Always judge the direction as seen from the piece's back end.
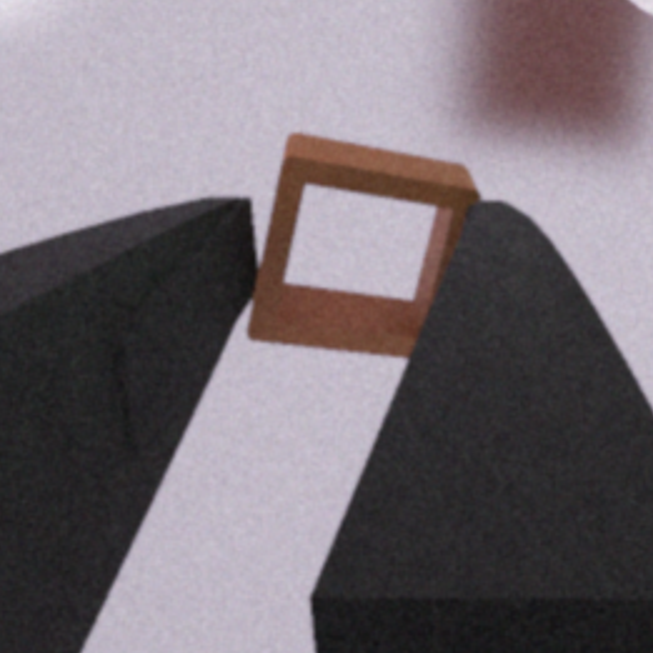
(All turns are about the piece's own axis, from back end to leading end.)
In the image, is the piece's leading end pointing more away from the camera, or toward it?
Away

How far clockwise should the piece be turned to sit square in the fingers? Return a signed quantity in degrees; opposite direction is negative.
-15
